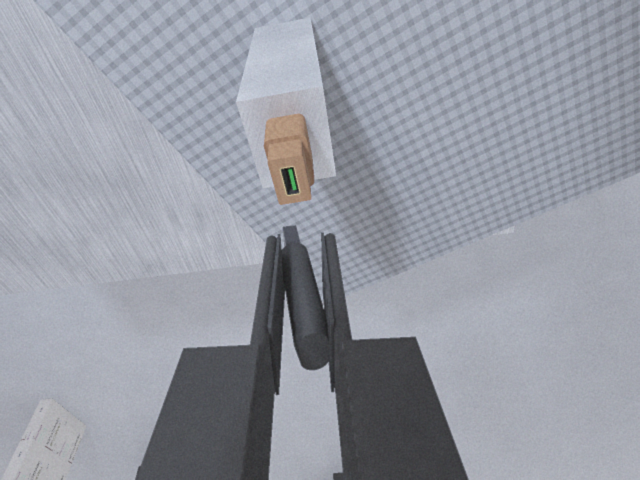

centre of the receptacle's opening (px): [290, 181]
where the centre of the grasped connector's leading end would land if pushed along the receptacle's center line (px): [290, 181]
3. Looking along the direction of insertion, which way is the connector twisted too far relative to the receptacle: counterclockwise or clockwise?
clockwise
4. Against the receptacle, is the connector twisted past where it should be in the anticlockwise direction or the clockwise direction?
clockwise
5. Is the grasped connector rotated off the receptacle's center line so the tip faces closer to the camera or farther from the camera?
farther
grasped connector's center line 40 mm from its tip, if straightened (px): [291, 347]
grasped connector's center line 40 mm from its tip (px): [308, 325]
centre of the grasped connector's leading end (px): [290, 241]
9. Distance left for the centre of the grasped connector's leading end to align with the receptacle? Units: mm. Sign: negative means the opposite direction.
0.0
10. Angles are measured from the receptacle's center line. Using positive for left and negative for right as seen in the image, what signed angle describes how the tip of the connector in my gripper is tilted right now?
6°
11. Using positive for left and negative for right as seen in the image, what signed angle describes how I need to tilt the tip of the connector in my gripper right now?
-6°
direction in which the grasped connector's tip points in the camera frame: [-0.17, -0.50, 0.85]
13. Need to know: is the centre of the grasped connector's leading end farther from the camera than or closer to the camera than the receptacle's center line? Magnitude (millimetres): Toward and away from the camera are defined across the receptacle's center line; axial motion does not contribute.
closer, 0.1 mm
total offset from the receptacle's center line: 0.1 mm
